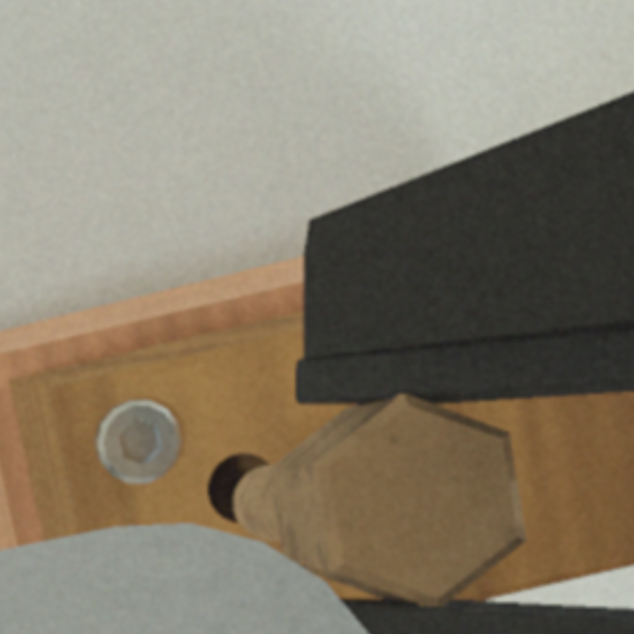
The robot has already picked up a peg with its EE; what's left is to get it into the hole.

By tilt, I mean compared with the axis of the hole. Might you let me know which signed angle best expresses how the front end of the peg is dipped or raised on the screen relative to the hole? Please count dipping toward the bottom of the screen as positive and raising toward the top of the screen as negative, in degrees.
+4.7°

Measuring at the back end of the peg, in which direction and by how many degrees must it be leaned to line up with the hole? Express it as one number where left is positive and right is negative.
-7.4°

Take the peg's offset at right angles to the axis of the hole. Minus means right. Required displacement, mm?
-2.3 mm

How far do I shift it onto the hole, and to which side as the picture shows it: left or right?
2.3 mm to the right
